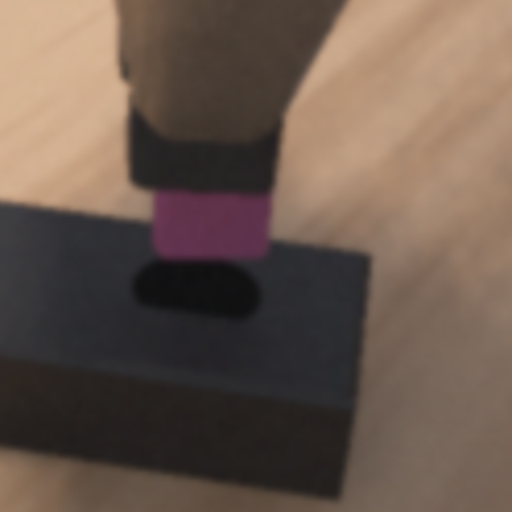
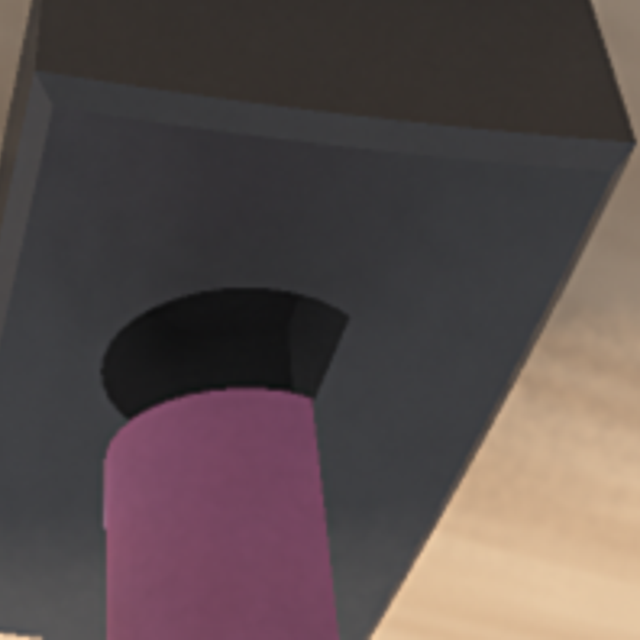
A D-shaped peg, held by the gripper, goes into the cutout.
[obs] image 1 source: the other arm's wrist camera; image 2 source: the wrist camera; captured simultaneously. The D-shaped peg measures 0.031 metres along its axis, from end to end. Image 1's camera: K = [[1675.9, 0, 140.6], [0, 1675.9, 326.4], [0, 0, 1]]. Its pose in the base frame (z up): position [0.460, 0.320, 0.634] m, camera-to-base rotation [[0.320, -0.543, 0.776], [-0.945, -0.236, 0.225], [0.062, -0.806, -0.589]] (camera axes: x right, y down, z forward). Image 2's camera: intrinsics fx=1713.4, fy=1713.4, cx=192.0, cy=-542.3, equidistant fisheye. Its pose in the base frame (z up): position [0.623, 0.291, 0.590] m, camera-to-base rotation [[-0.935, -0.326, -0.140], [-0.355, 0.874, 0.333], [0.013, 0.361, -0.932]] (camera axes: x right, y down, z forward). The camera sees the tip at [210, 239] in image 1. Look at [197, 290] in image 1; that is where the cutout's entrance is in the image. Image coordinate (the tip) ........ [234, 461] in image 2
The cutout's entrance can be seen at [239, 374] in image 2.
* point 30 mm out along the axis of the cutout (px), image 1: [223, 20]
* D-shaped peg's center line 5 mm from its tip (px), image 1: [213, 197]
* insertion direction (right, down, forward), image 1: [-0.06, 0.81, 0.59]
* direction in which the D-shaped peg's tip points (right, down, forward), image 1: [-0.03, 0.79, 0.61]
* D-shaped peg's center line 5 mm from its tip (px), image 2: [240, 550]
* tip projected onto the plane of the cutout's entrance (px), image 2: [230, 363]
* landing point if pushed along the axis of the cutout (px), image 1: [205, 288]
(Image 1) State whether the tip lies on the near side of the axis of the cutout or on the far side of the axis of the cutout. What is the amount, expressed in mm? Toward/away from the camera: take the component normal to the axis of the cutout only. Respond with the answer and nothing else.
far side, 0.5 mm
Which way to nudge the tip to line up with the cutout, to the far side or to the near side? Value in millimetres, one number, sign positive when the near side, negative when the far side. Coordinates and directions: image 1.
+0.5
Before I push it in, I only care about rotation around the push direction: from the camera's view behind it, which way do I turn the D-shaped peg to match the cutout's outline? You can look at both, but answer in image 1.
Clockwise
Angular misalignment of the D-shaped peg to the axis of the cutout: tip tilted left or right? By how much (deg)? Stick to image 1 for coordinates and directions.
right, 1°
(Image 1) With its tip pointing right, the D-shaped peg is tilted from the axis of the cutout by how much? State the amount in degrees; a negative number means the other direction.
+1
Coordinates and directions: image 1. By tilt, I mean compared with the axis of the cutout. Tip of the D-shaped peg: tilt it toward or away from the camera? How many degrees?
Toward, 2°
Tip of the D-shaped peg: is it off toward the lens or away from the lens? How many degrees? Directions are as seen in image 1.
Away from the lens, 2°
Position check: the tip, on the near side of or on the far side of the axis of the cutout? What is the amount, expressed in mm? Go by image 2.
near side, 0.9 mm
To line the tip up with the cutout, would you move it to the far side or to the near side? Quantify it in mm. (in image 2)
far side, 0.9 mm
